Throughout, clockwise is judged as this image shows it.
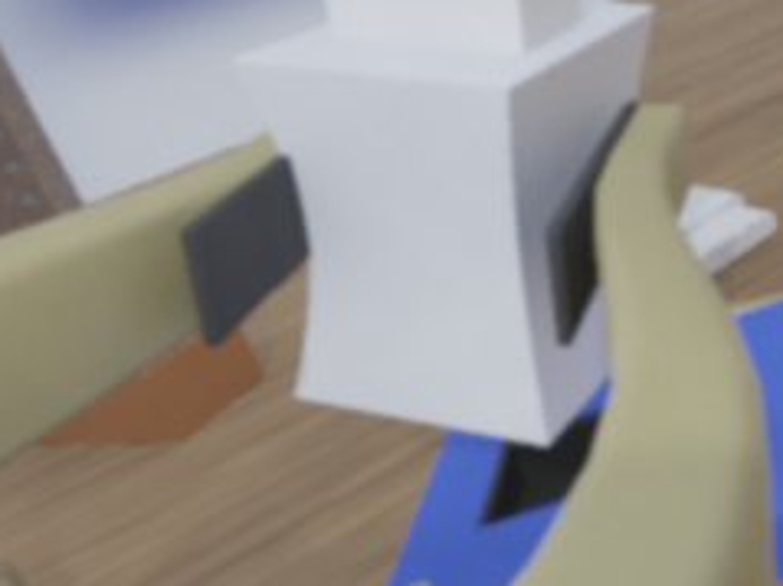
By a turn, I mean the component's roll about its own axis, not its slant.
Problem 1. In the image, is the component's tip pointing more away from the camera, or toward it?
away
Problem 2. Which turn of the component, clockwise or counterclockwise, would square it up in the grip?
counterclockwise
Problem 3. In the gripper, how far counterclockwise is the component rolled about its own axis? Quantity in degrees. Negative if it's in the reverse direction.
-16
